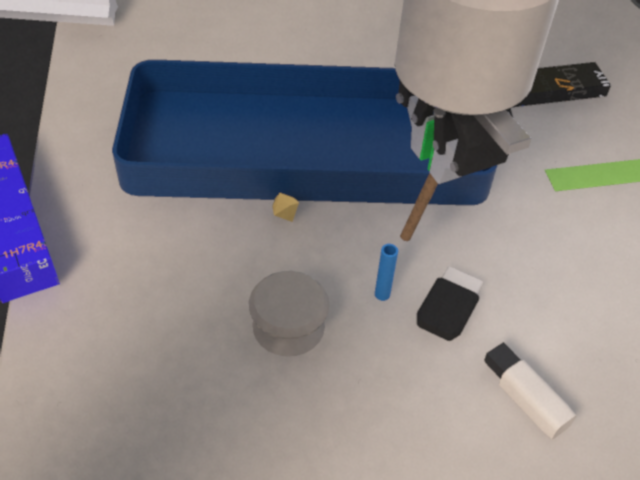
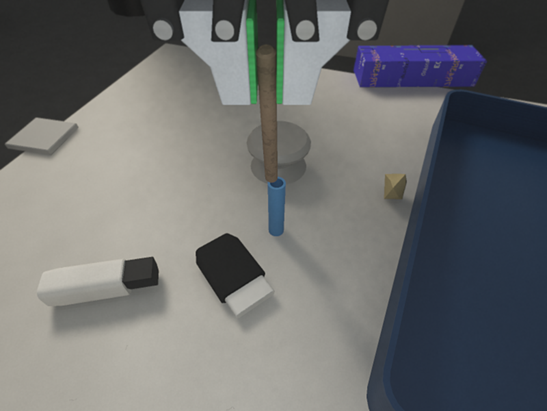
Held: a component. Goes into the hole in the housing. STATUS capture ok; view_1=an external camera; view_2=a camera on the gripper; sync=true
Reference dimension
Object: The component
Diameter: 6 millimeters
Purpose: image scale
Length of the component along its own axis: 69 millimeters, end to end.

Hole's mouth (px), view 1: (389, 250)
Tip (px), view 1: (404, 238)
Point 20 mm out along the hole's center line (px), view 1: (393, 225)
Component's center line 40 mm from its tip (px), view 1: (431, 183)
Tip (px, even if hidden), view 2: (271, 178)
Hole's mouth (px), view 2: (276, 183)
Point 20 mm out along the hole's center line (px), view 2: (277, 152)
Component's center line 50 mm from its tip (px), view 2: (268, 99)
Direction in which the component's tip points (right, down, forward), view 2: [0.02, 0.46, 0.89]
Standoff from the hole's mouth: 9.8 mm
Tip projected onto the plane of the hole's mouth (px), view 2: (271, 192)
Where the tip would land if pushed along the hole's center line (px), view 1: (402, 249)
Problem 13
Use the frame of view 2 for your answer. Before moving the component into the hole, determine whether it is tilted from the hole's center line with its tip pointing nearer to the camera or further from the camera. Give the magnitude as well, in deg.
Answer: Further, 14°
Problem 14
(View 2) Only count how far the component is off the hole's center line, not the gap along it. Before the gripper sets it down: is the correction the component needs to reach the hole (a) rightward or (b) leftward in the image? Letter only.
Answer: a
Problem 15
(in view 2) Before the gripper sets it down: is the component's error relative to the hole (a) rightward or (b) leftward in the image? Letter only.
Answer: b
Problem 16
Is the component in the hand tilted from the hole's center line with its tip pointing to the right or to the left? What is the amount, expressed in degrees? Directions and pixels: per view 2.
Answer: Right, 1°
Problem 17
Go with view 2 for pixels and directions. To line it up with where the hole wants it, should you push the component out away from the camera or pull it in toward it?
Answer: Push out
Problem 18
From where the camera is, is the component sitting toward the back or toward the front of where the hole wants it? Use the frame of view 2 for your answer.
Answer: front
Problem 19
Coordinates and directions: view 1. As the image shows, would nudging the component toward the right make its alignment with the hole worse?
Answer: Yes
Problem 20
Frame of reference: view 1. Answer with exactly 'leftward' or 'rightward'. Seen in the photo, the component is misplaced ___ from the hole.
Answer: rightward
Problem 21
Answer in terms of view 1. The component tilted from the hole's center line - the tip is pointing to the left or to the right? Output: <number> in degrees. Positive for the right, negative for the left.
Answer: -11
